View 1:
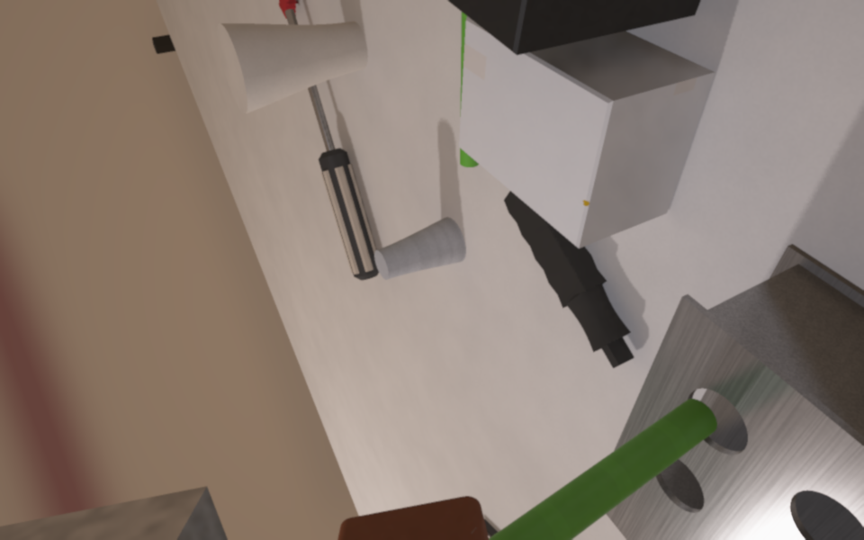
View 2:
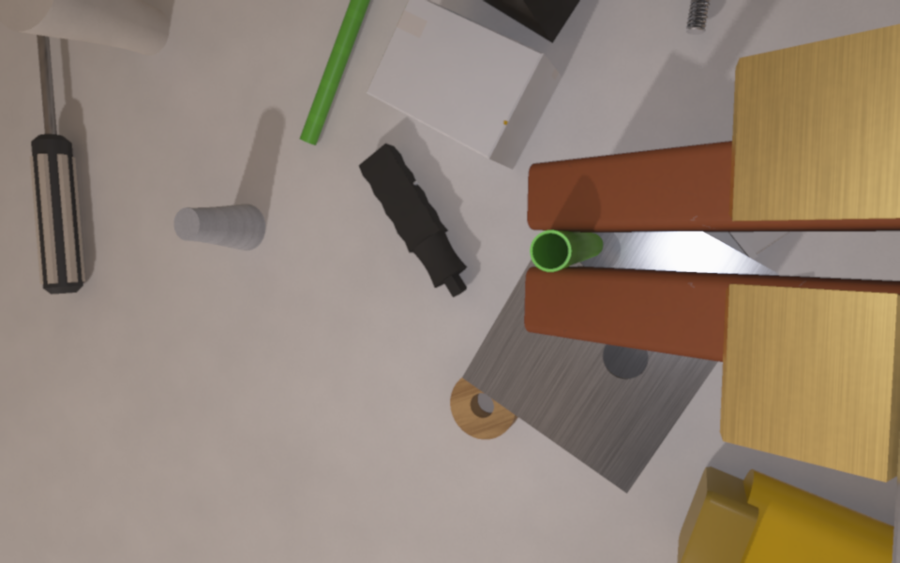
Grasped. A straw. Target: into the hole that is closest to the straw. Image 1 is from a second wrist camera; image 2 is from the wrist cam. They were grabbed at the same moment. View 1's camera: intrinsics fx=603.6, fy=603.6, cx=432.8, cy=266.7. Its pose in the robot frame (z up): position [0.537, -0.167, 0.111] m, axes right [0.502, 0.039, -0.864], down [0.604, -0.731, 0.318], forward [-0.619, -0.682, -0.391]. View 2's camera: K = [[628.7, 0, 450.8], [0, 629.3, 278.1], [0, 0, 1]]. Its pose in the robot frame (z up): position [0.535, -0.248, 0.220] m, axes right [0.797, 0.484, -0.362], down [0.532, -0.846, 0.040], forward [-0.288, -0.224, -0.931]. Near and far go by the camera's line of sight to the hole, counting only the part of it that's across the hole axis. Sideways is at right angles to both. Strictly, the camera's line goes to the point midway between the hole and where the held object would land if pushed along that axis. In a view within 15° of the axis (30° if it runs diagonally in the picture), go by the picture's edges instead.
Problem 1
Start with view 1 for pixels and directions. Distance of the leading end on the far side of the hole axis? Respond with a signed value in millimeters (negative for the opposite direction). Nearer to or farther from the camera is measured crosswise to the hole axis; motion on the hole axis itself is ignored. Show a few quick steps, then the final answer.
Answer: Leading end at (699, 416), hole at (715, 421)
Gap along the axis ≈ 2.0 mm
Pushed straight in, it lands at (707, 411)
Its miss has a component of 1.3 px to the far side
Scale that way ≈ 3.49 px/mm
Offset = 1.3 / 3.49 = 0.4 mm
=> 0.4
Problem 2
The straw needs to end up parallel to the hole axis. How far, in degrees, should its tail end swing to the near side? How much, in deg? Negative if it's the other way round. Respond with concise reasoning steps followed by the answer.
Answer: If it were straight, the straw would be seen about 52° from end-on
It's seen about 50° from end-on
Its tail end leans 52 - 50 = 2° to the near side, so its leading end points to the far side
=> -2
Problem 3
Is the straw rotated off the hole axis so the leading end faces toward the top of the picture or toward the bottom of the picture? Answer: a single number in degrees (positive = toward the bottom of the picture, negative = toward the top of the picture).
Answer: -4
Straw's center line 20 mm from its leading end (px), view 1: (625, 469)
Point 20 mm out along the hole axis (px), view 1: (636, 470)
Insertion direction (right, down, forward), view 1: [0.86, -0.32, 0.39]
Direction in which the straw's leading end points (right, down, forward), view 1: [0.83, -0.35, 0.44]
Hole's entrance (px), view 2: (598, 249)
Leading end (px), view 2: (591, 244)
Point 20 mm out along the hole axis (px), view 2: (587, 249)
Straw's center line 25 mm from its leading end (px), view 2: (582, 246)
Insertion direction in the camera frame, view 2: [0.36, -0.04, 0.93]
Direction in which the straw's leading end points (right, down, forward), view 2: [0.30, -0.06, 0.95]
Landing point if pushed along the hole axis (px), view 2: (592, 245)
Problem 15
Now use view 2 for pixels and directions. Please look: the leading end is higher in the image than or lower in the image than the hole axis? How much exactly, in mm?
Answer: 1.3 mm higher
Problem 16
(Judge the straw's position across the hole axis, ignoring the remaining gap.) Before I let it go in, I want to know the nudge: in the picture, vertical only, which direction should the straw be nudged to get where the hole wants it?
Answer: Down
